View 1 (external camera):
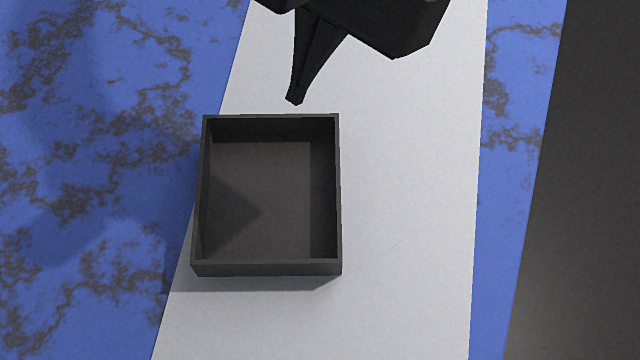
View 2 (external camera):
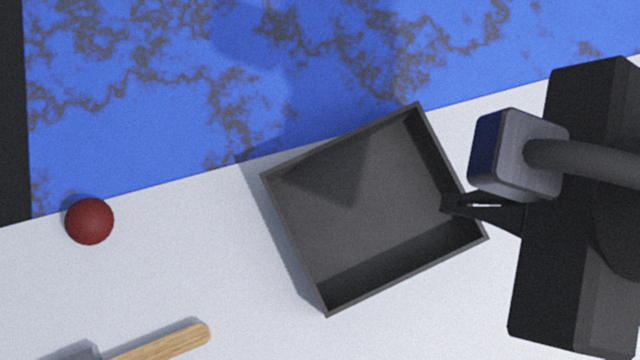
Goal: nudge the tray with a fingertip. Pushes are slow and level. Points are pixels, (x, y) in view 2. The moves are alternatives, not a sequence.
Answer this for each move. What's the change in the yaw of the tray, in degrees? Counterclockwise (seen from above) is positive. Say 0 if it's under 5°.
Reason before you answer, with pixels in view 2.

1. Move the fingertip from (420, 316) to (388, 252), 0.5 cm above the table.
Center of mass: (370, 209)
Looking along the push, its line passes 0.1 cm left of the center of mass.
That leaves almost no lever to turn it.
Answer: 0

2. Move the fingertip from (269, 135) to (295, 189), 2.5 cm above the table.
Center of mass: (370, 209)
Looking along the push, its line passes 5.1 cm right of the center of mass.
Pushing on the right turns it counterclockwise.
Answer: 13

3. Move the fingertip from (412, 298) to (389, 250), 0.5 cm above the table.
Center of mass: (370, 209)
Looking along the push, its line passes 0.1 cm left of the center of mass.
That leaves almost no lever to turn it.
Answer: 0

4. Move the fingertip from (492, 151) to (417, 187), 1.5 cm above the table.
Center of mass: (370, 209)
The line of the push goes through the center of mass.
That leaves almost no lever to turn it.
Answer: 0

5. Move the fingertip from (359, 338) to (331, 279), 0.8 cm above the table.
Center of mass: (370, 209)
Looking along the push, its line passes 5.5 cm left of the center of mass.
Pushing on the left turns it clockwise.
Answer: -12

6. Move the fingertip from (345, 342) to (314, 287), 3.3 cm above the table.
Center of mass: (370, 209)
Looking along the push, its line passes 7.3 cm left of the center of mass.
Pushing on the left turns it clockwise.
Answer: -13

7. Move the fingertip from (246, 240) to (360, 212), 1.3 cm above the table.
Center of mass: (370, 209)
The line of the push goes through the center of mass.
That leaves almost no lever to turn it.
Answer: 0
